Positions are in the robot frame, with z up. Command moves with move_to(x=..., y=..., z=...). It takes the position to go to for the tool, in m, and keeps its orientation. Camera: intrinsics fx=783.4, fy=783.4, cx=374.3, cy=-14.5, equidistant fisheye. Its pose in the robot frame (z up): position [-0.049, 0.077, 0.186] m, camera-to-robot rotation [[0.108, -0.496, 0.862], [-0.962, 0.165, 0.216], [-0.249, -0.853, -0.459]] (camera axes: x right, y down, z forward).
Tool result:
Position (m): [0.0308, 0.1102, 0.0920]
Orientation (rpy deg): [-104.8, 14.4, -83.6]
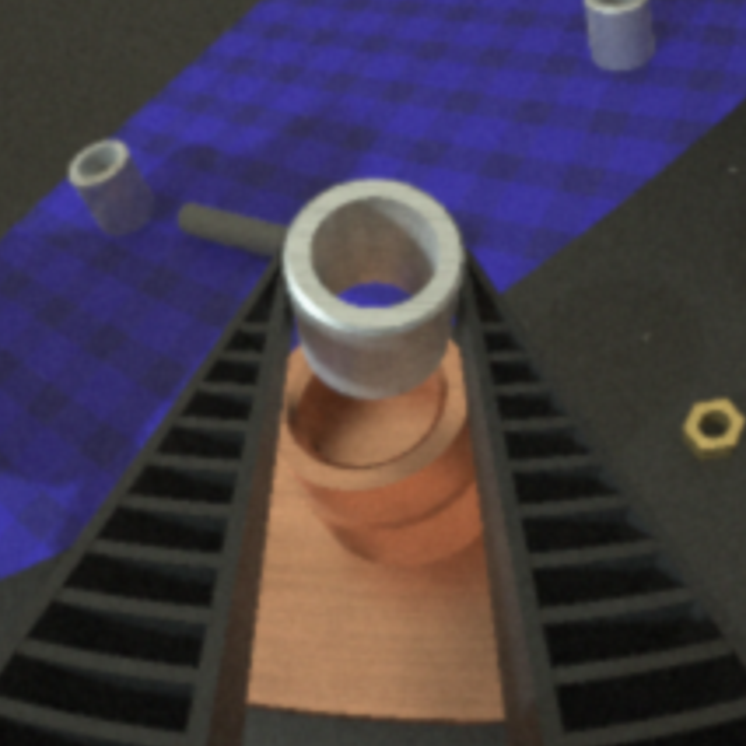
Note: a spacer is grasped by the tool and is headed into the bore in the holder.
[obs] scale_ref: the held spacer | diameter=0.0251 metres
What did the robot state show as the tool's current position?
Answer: [0.0308, 0.1102, 0.0920]
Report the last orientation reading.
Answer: [-104.8, 14.4, -83.6]
